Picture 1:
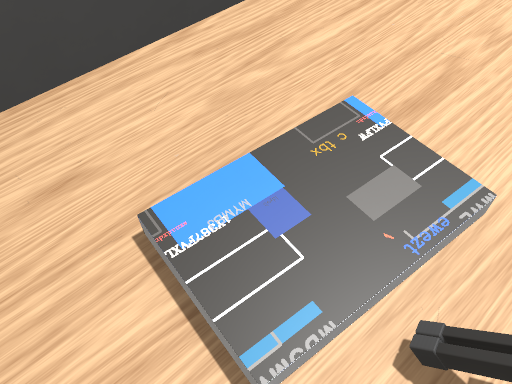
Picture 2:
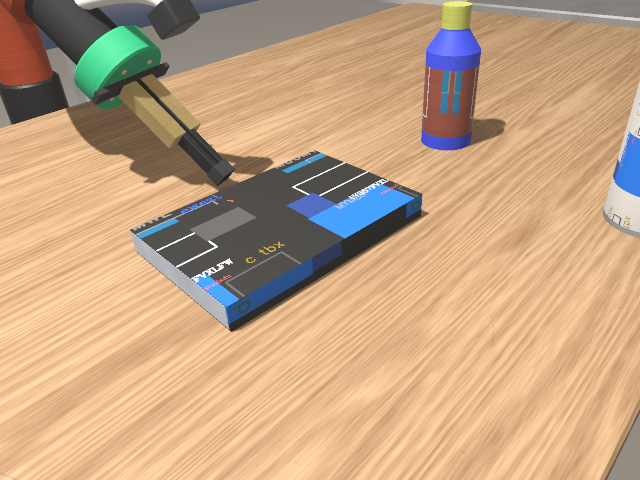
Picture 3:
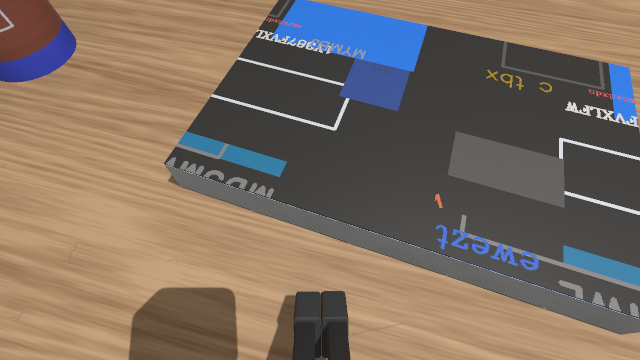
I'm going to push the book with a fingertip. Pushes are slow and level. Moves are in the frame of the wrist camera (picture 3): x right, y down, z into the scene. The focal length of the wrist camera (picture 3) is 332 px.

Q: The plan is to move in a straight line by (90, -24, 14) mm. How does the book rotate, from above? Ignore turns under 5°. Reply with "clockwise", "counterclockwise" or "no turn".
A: counterclockwise

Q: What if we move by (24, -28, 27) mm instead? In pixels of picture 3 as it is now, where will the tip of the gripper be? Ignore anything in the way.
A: (371, 226)
